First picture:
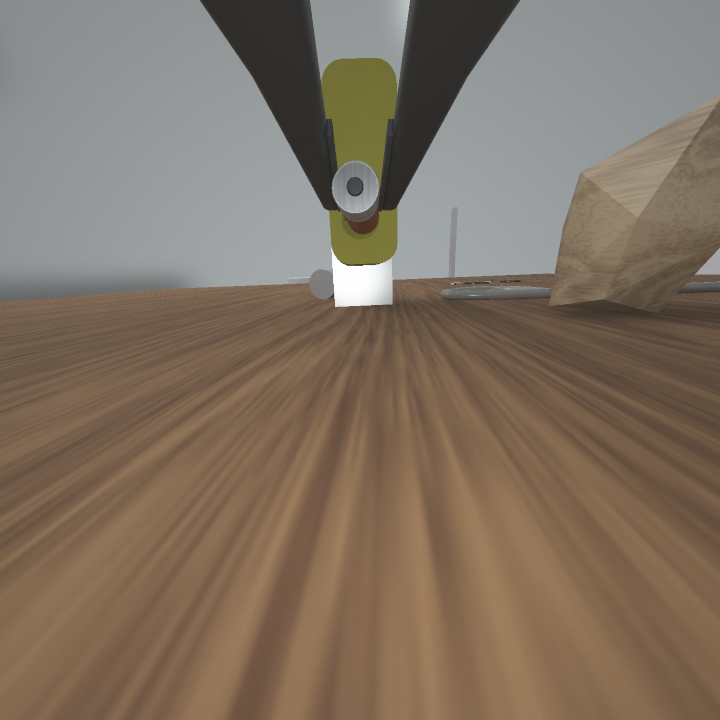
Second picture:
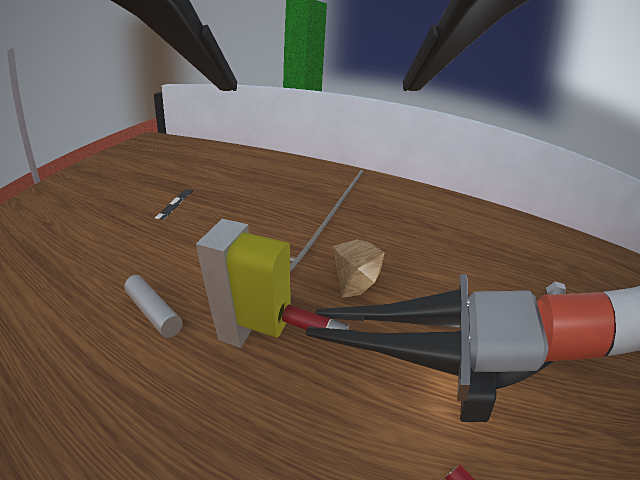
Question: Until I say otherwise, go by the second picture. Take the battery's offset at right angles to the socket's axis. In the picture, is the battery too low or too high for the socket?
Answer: It's too high in the picture.

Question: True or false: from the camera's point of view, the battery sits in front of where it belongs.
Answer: False

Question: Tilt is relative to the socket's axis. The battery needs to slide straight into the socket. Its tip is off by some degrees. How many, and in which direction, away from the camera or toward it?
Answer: 3 degrees, away from the camera.

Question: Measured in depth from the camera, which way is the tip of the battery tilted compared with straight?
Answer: Away from the camera

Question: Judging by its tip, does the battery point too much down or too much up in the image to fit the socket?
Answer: up

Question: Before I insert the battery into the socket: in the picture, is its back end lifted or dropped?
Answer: Dropped
